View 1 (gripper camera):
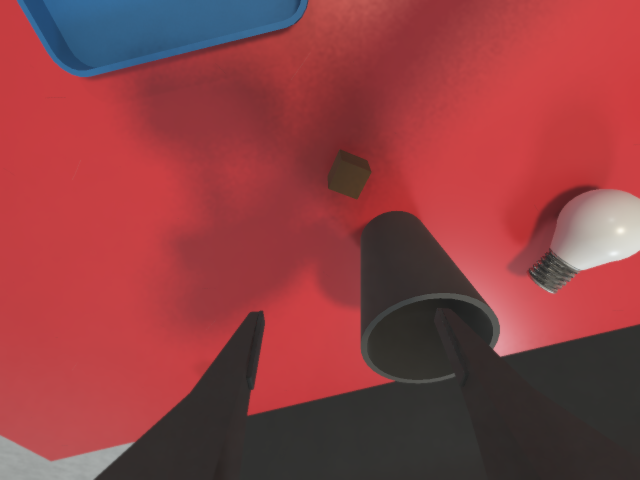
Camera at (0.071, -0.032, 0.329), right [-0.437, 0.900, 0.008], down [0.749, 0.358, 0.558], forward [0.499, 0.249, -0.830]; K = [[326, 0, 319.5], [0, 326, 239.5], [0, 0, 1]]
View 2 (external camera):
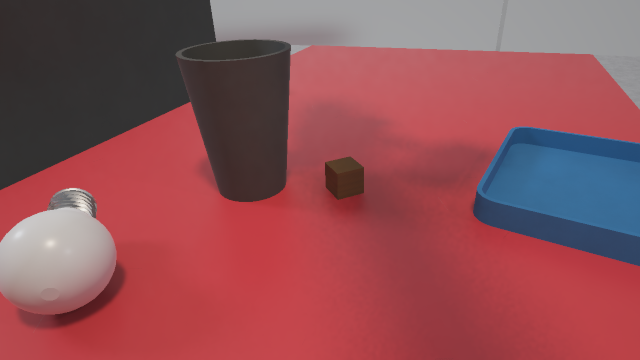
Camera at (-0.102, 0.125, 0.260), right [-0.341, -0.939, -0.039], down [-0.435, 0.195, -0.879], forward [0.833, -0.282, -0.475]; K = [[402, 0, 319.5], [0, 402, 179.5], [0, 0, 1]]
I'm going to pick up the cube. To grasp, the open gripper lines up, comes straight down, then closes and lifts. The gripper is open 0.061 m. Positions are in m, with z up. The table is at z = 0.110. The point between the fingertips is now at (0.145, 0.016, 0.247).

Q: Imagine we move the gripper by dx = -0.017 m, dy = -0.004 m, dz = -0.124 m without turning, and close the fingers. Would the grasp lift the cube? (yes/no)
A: no

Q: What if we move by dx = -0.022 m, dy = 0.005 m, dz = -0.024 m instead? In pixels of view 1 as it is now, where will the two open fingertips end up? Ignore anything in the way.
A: (304, 238) and (461, 236)

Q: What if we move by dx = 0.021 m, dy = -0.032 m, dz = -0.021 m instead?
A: (181, 287) and (328, 285)
